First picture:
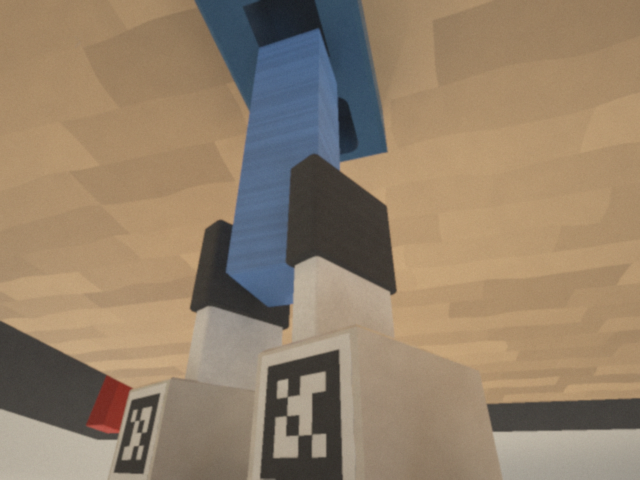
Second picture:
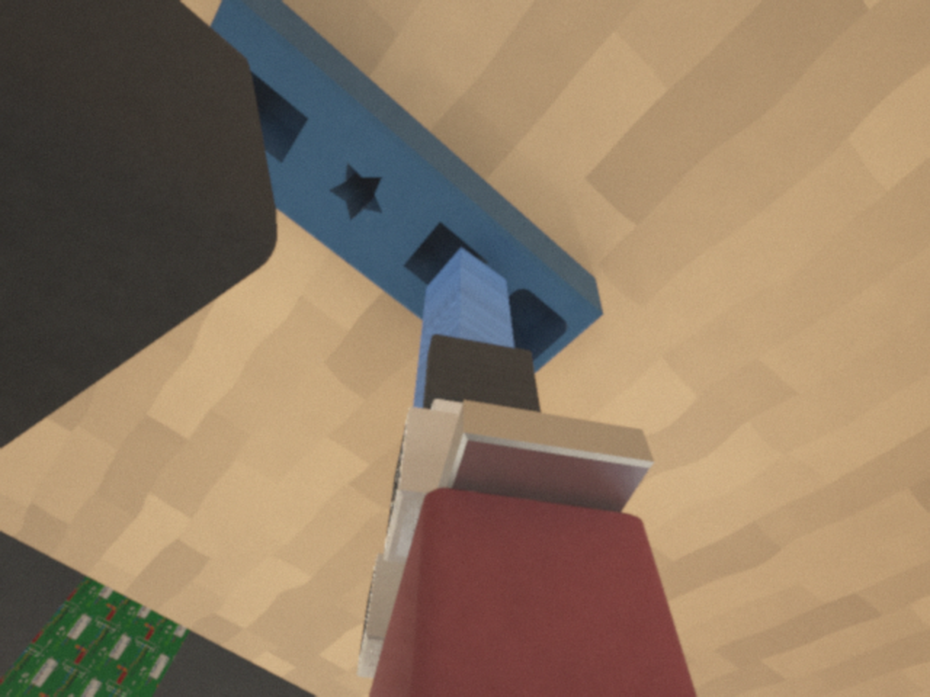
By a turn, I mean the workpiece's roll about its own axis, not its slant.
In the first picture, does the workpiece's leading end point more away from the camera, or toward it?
away

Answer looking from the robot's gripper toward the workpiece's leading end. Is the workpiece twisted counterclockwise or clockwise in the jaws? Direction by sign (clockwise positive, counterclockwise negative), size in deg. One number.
26

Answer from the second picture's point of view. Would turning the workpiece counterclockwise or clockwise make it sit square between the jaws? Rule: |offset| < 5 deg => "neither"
counterclockwise
